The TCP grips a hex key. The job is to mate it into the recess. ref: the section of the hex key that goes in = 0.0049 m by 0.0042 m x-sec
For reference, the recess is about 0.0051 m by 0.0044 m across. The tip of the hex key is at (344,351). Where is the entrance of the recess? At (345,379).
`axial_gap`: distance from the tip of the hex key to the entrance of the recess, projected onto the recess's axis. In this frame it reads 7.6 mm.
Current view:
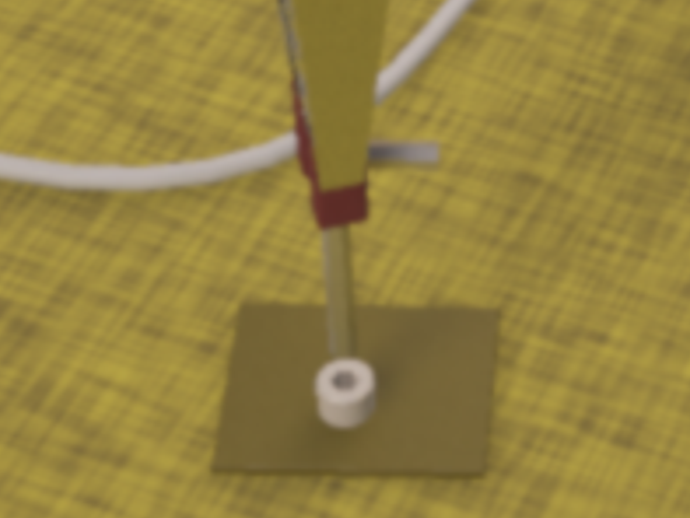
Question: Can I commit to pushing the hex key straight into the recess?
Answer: Yes. It's lined up and straight, so push it straight in.
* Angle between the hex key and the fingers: 0°
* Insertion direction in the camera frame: [-0.08, 0.77, 0.63]
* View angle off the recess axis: 39°
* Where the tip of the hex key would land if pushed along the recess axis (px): (345,379)
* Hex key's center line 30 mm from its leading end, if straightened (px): (336,235)
